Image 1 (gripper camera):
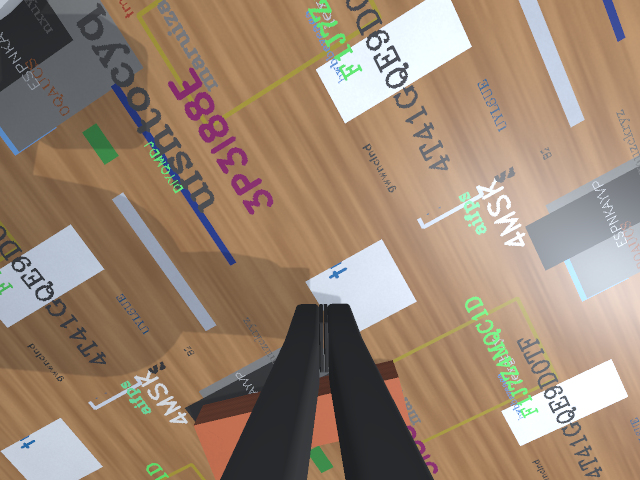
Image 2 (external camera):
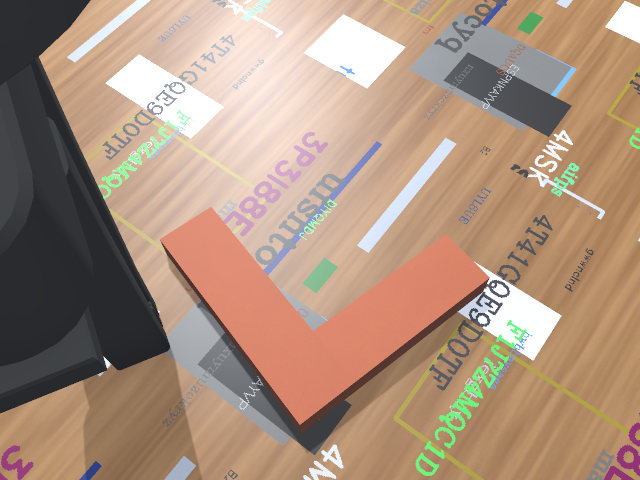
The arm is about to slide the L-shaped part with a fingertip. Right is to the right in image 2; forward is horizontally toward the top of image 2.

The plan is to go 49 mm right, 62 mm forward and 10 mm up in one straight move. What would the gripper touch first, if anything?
The L-shaped part
